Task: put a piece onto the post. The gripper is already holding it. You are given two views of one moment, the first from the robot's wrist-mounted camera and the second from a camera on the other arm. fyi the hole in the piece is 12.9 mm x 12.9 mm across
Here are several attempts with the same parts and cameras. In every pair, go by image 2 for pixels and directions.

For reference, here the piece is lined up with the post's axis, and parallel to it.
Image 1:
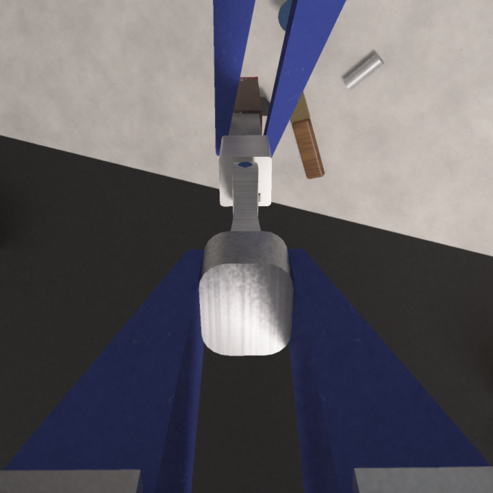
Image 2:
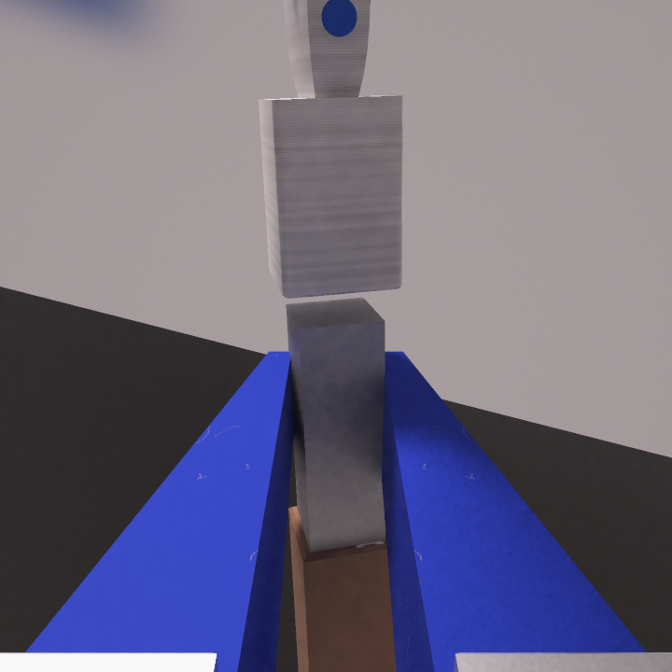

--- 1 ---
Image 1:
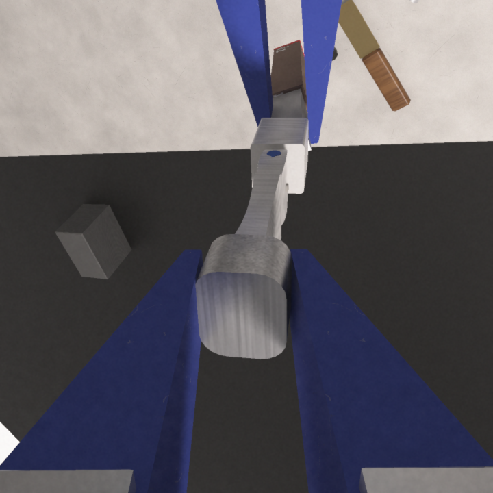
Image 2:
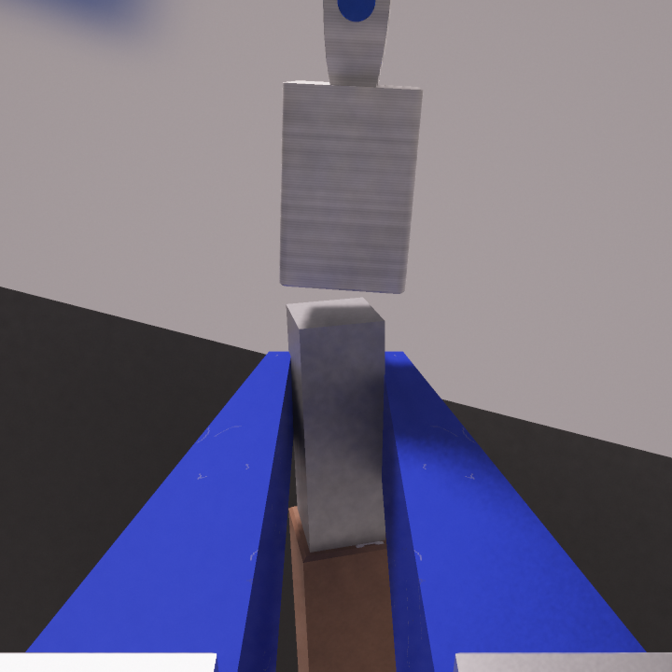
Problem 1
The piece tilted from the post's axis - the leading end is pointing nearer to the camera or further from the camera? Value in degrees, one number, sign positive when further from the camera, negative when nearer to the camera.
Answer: 2
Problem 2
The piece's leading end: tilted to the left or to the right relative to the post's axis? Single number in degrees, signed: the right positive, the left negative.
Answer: -4
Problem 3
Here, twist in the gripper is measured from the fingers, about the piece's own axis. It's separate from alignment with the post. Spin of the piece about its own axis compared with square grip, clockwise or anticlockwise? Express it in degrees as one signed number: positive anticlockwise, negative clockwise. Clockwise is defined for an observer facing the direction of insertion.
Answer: 2
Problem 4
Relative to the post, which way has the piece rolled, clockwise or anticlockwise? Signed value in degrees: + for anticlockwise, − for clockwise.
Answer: -17
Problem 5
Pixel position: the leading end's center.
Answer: (345,273)
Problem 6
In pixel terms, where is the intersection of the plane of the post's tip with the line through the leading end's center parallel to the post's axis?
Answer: (346,317)
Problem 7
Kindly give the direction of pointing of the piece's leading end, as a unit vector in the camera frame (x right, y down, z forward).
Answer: [-0.05, 0.93, 0.37]
